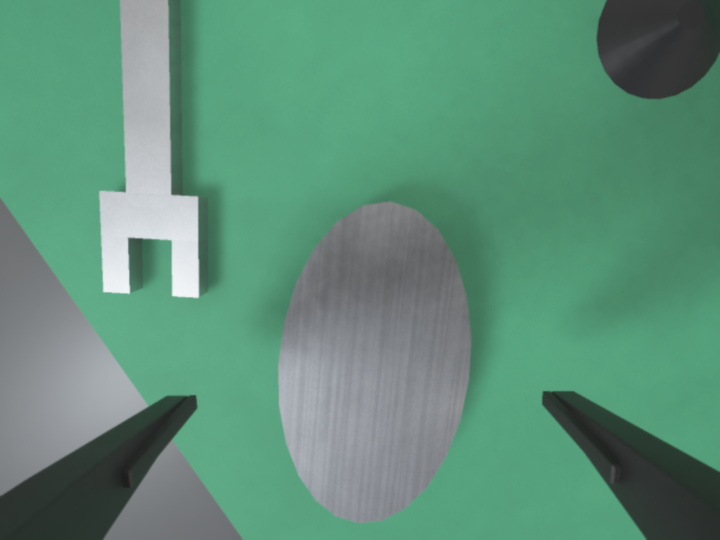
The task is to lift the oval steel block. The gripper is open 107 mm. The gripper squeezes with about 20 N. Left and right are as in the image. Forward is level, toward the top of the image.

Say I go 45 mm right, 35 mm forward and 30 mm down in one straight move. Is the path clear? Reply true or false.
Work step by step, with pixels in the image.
Path of the gripper's tip: (368, 399) to (491, 272)
Height above the table: 32 mm to 2 mm
After 35 mm, a finger hits the oval steel block at (282, 336).
Answer: false
